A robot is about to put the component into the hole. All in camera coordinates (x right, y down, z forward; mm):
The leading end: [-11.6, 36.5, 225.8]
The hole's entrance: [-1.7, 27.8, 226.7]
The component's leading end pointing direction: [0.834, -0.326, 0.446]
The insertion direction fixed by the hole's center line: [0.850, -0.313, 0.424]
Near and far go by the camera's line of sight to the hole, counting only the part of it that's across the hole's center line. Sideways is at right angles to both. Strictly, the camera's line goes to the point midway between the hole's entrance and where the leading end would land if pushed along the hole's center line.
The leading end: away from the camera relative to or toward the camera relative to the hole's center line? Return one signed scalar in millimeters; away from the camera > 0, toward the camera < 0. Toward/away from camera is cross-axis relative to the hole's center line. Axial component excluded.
+4.9
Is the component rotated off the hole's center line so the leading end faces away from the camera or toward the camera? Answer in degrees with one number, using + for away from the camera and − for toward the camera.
+1
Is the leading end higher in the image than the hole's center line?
no
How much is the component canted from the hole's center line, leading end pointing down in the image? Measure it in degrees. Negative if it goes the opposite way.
-1
